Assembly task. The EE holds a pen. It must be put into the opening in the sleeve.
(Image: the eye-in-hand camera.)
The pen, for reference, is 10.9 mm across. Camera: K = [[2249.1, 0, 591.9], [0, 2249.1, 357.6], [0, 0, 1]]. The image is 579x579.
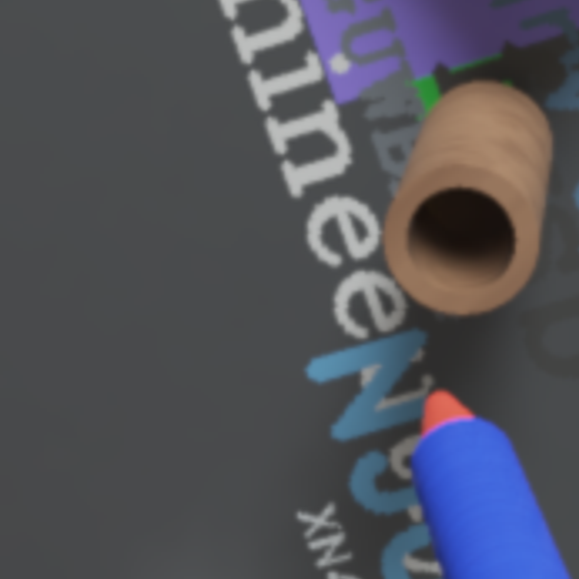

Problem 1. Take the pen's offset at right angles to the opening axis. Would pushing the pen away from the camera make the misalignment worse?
Yes
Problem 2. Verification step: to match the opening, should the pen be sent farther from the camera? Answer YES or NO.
NO
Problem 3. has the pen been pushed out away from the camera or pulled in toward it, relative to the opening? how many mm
pushed out away from the camera, 9.8 mm
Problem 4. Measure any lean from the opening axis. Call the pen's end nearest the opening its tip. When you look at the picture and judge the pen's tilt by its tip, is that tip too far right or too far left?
The tip is too far left.
